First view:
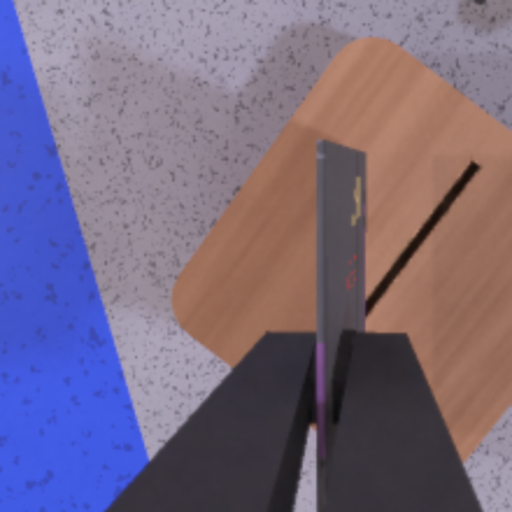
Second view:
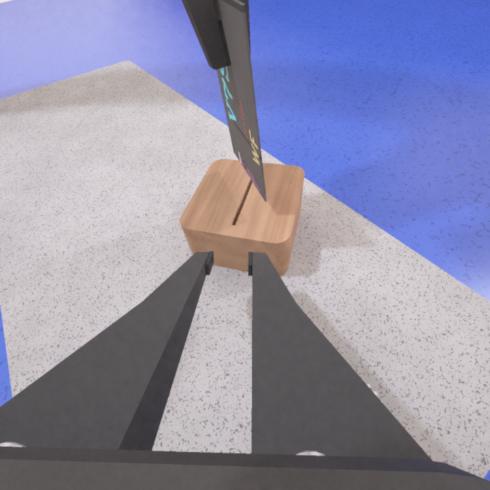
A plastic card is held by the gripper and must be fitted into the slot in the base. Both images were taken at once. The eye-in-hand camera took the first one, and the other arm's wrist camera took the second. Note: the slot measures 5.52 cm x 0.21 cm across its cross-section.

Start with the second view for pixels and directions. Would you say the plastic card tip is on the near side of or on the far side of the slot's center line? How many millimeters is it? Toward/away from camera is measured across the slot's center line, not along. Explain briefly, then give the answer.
Tip at x=248, y=174, slot at x=246, y=193
Gap along the axis ≈ 11.7 mm
Pushed straight in, it lands at x=250, y=189
Its miss has a component of 4.0 px to the far side
Scale that way ≈ 1.01 px/mm
Offset = 4.0 / 1.01 = 4.0 mm
So: Far side, 4.0 mm
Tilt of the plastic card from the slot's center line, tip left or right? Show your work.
Tip at x=248, y=174
50 mm back along its center line: x=234, y=91
If it were straight, that would be at x=241, y=88
The difference has a component of 6.7 px left
At about 2.1 px/mm, that's 6.7 / 2.1 = 3.2 mm
Its rear end leans asin(3.2 / 50) = 4° that way, so its tip points right
So: Right
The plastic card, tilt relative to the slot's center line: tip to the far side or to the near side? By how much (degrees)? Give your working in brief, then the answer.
Tip at x=248, y=174
50 mm back along its center line: x=234, y=91
If it were straight, that would be at x=241, y=88
The difference has a component of 1.6 px to the near side
At about 0.9 px/mm, that's 1.6 / 0.9 = 1.8 mm
Its rear end leans asin(1.8 / 50) = 2° that way, so its tip points to the far side
So: Far side, 2 degrees
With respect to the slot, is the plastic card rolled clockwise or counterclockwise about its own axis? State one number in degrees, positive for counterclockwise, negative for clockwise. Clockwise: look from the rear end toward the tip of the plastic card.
37
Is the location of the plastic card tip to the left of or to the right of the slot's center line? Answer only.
Right
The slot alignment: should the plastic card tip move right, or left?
Left
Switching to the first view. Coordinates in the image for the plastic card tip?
x=363, y=298
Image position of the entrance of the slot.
x=390, y=276
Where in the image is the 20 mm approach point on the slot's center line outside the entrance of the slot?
x=379, y=289
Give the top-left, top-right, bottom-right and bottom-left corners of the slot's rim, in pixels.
x=471, y=161, x=479, y=167, x=313, y=386, x=305, y=380
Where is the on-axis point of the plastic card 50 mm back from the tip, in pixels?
x=344, y=342
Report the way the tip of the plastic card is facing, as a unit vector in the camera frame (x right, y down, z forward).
[0.03, -0.13, 0.99]
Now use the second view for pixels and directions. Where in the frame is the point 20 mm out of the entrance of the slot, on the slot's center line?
x=243, y=167
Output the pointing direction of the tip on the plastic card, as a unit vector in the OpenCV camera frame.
[0.14, 0.58, 0.80]
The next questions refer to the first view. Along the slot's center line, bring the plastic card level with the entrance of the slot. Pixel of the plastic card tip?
x=370, y=290
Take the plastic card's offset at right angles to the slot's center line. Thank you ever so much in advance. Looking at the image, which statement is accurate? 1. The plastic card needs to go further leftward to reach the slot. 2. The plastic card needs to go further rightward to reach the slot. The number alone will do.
2
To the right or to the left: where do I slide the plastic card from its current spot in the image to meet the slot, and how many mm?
To the right, 4.0 mm
